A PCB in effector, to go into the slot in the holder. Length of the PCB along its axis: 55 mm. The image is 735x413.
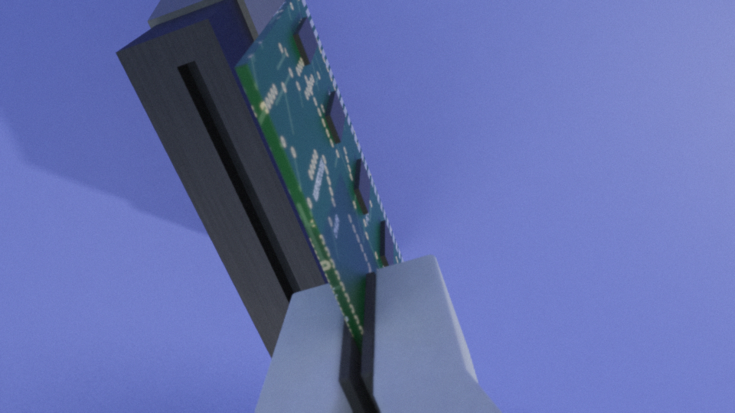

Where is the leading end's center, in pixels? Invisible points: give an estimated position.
(382, 214)

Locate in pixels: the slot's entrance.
(283, 273)

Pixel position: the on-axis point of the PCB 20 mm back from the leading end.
(381, 262)

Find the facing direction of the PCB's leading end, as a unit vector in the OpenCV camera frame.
[0.02, -0.44, 0.90]

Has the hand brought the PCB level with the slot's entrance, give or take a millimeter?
yes

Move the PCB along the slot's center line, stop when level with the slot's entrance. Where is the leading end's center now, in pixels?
(382, 214)

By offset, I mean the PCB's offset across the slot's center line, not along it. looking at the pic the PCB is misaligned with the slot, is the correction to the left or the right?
to the left

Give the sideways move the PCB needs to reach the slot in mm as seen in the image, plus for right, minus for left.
-19.4 mm

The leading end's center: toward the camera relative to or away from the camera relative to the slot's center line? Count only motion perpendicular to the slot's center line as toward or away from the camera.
toward
